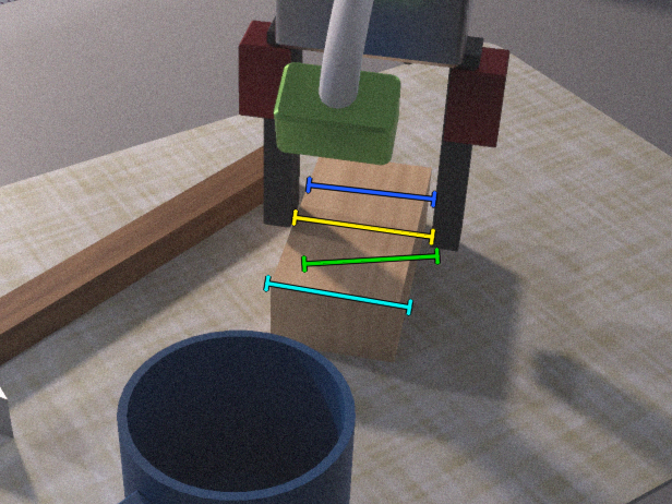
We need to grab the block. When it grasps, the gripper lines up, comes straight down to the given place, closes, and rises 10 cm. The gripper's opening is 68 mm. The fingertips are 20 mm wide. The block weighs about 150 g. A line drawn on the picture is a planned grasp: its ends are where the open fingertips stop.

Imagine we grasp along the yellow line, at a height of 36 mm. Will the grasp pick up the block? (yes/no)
no
